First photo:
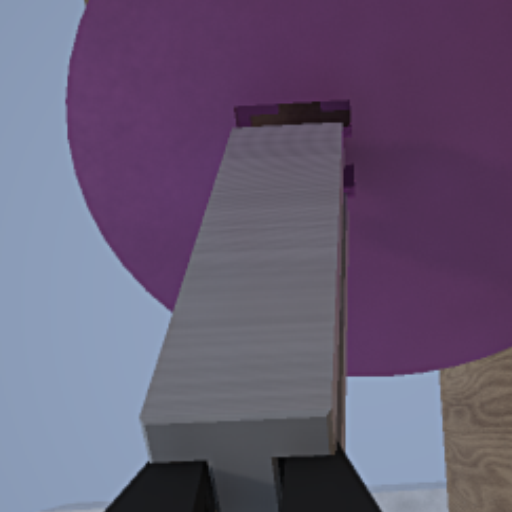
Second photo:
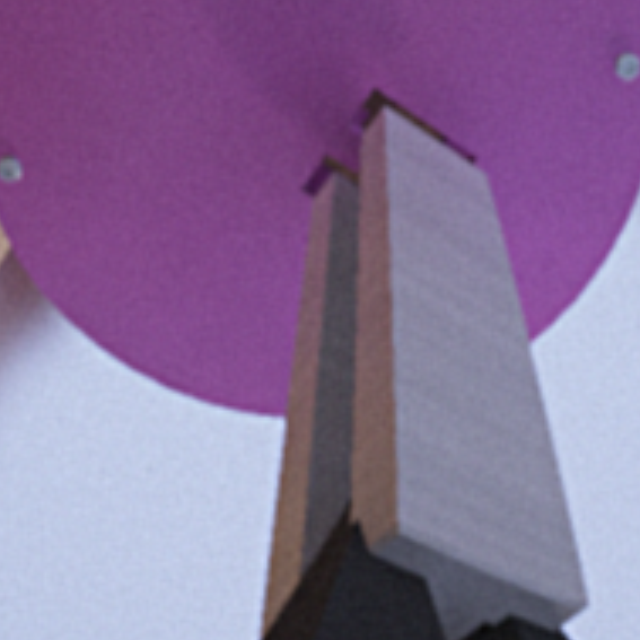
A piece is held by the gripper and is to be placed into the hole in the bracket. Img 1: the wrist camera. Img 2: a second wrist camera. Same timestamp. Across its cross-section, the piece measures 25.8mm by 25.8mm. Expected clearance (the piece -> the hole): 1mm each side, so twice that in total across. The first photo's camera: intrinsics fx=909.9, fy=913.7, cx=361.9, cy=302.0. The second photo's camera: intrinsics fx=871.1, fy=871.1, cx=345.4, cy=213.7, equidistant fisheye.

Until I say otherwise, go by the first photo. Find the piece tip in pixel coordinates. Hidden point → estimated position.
[292, 175]
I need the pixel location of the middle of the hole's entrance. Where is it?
[296, 154]
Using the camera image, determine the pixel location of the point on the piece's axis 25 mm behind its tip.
[285, 221]
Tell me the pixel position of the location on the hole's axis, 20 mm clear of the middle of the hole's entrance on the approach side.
[295, 199]
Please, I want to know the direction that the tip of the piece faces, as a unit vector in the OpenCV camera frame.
[-0.01, -0.52, 0.85]
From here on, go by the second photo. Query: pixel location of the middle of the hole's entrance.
[389, 174]
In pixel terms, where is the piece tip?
[399, 185]
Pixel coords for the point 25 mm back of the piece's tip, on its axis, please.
[402, 245]
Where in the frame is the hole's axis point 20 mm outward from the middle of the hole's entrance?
[397, 204]
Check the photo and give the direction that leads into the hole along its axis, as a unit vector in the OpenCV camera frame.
[-0.04, -0.34, 0.94]
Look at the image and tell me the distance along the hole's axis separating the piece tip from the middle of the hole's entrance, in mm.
8.1 mm
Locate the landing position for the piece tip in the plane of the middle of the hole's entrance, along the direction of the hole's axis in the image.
[395, 173]
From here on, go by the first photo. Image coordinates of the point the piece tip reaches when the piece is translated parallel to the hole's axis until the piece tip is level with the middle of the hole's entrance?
[293, 157]
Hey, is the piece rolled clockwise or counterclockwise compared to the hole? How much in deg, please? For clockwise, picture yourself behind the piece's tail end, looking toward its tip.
0 degrees
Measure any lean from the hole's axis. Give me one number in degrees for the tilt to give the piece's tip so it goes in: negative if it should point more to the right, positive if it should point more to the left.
+3°
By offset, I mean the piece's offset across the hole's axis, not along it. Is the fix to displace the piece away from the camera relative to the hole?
No
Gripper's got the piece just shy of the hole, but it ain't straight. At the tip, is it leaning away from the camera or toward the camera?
Away
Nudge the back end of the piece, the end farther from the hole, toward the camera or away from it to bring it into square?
Away from it
